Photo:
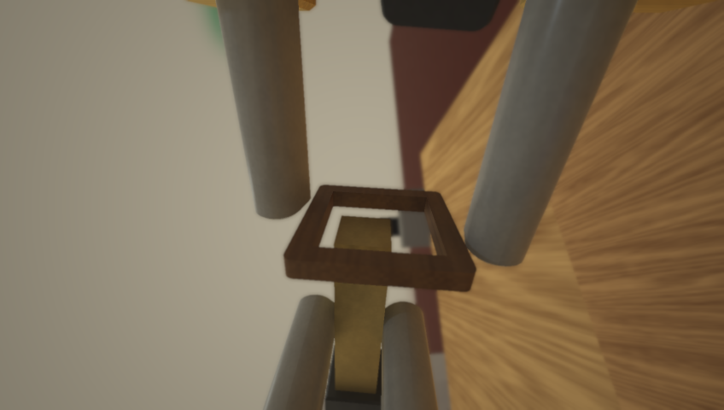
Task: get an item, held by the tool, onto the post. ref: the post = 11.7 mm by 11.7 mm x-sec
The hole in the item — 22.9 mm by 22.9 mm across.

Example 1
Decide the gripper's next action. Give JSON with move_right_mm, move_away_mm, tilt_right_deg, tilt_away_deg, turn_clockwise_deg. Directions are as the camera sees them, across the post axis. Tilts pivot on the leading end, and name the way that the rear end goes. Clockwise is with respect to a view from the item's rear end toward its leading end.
{"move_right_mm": -3.0, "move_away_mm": 1.6, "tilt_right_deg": 0, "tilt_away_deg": 0, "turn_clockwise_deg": 0}
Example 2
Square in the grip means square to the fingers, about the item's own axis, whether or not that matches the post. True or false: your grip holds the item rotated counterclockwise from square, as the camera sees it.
True
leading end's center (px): (377, 234)
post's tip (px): (364, 230)
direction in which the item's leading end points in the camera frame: [-0.04, 0.89, 0.45]
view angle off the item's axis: 56.8°
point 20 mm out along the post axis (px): (369, 138)
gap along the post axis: 0.2 mm
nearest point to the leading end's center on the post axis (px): (364, 229)
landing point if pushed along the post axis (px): (377, 235)
